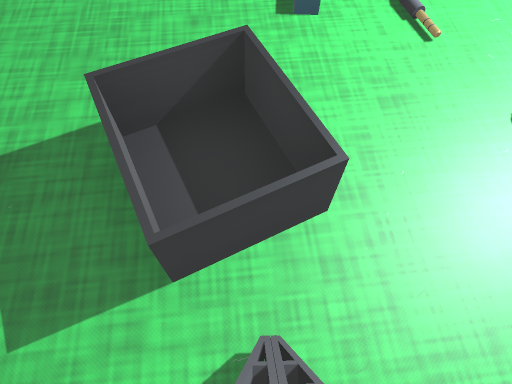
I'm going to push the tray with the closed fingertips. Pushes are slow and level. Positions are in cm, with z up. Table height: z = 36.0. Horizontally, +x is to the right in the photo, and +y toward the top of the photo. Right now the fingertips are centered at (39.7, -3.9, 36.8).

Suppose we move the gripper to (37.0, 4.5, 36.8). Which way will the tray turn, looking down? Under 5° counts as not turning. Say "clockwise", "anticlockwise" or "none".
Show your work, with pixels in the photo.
The push goes from (270, 343) to (220, 188).
In the photo, it goes mostly up.
The center of mass is at (213, 152). Projected to the push's height, it's at (215, 164).
The push's line passes through the center of mass.
Pushing up, through the center of mass, slides it with almost no turn.
Answer: none
